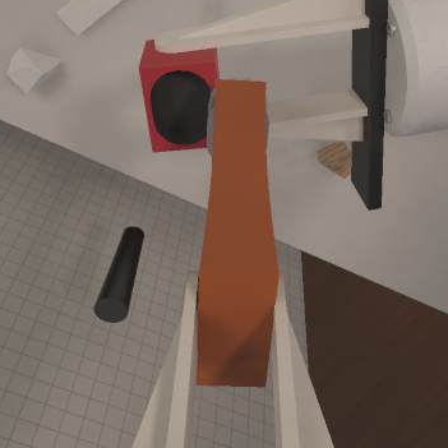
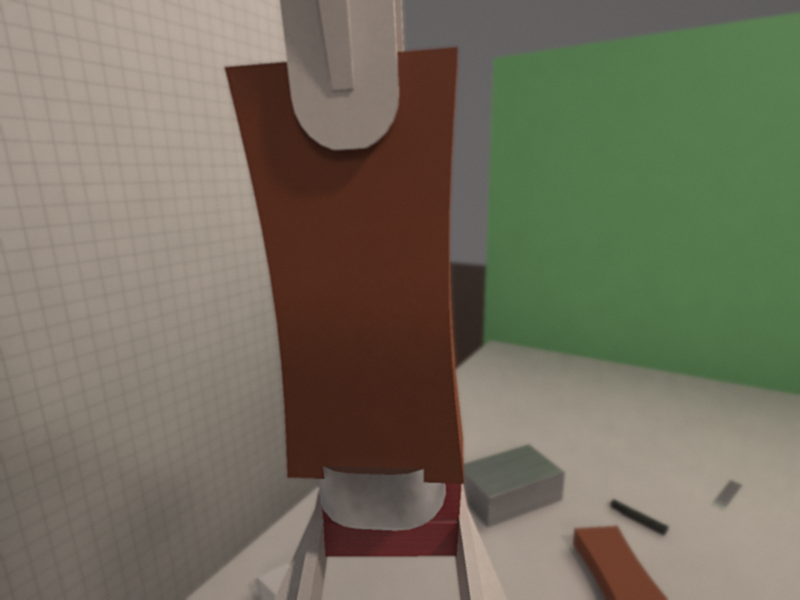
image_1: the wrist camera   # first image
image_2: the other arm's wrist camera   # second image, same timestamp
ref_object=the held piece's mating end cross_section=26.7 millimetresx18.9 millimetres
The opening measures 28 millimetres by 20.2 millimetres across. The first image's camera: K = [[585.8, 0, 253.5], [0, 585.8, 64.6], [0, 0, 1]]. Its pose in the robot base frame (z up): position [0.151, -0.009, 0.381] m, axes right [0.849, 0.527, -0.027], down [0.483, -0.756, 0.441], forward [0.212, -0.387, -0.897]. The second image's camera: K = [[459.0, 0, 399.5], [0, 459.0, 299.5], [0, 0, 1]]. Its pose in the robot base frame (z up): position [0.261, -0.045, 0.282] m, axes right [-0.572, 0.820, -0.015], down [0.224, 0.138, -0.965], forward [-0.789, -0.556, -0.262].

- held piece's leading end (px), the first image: (237, 110)
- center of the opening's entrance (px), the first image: (182, 108)
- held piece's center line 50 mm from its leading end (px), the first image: (236, 217)
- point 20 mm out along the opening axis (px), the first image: (179, 141)
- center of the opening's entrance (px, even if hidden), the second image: (391, 446)
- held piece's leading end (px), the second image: (382, 496)
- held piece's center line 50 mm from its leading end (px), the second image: (365, 270)
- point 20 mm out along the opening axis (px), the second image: (391, 376)
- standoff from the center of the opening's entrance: 1 mm
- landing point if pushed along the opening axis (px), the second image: (383, 500)
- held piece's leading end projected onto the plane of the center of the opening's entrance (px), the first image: (237, 108)
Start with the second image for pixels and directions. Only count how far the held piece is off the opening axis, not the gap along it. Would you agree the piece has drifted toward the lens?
Yes
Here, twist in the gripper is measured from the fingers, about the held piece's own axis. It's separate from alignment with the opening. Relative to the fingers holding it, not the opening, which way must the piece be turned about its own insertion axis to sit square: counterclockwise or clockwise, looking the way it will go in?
Counterclockwise
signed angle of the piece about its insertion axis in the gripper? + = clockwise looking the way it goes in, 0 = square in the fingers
+2.6°
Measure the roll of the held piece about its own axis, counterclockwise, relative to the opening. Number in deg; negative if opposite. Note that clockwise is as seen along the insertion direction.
-7.3
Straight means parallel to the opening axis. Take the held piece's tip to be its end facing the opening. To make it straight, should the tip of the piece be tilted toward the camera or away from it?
The tip should be tilted 2.6° away from the camera.
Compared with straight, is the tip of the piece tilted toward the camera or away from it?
The tip is tilted 2.6° toward the camera.
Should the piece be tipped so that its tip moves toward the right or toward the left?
Its tip should move toward the left.
